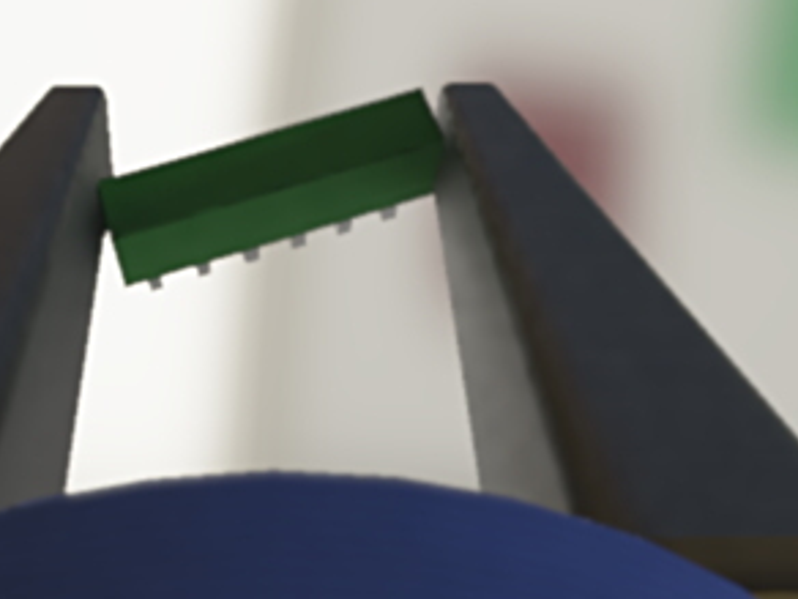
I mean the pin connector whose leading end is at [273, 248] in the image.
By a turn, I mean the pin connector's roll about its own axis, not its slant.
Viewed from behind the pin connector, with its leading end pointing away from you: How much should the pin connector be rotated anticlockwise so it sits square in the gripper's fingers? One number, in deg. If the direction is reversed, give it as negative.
-17.7
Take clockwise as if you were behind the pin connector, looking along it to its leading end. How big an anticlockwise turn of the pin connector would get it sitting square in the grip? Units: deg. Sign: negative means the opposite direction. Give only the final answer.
-17.7
